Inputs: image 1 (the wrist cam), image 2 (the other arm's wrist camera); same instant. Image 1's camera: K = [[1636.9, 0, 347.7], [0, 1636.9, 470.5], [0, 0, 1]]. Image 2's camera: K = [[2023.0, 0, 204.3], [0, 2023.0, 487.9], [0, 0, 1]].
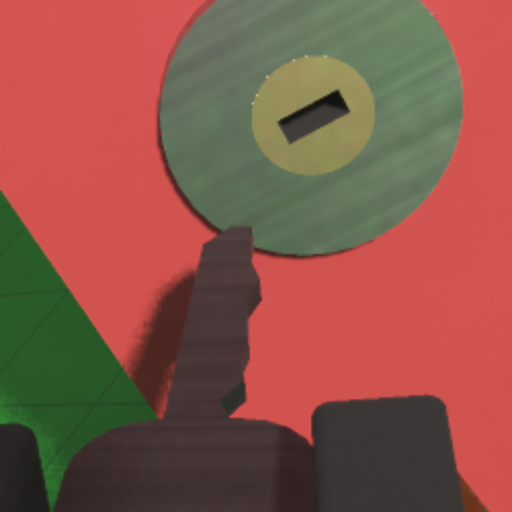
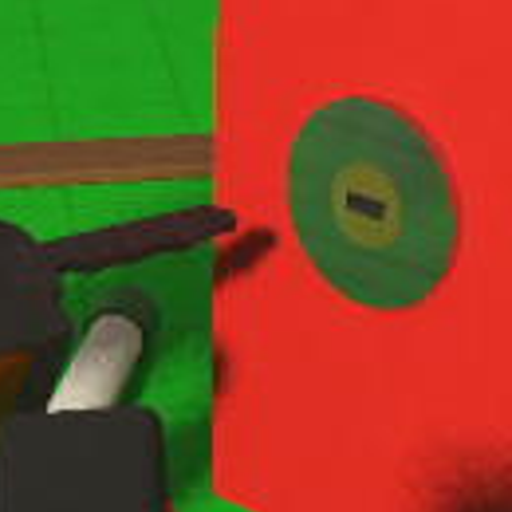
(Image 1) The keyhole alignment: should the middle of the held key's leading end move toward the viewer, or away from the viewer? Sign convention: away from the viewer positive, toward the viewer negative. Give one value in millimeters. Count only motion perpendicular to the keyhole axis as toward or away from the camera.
-2.2

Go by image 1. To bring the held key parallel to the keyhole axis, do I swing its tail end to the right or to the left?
Right

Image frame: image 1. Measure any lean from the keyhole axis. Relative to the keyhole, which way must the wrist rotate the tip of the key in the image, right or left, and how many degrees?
Left, 12 degrees

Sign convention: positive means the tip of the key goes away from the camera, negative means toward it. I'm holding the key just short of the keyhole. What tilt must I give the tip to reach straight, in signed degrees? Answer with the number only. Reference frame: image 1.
2

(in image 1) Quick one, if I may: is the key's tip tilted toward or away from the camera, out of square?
Toward

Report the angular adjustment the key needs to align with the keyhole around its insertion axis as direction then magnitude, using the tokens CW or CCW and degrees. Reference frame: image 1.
CCW 23

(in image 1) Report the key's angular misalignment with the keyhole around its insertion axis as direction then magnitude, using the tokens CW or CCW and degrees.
CW 23
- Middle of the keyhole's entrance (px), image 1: (313, 116)
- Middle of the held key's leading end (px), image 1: (242, 237)
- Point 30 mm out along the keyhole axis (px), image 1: (363, 253)
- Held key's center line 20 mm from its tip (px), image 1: (217, 363)
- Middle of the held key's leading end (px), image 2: (233, 220)
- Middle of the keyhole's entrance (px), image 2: (365, 206)
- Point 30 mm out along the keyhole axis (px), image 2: (217, 269)
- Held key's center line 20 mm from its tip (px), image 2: (107, 250)
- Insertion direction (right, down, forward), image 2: [0.69, -0.36, 0.63]
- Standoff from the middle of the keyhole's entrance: 16.3 mm
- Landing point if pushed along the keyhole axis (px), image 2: (311, 188)
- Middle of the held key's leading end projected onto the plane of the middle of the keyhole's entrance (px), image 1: (225, 165)
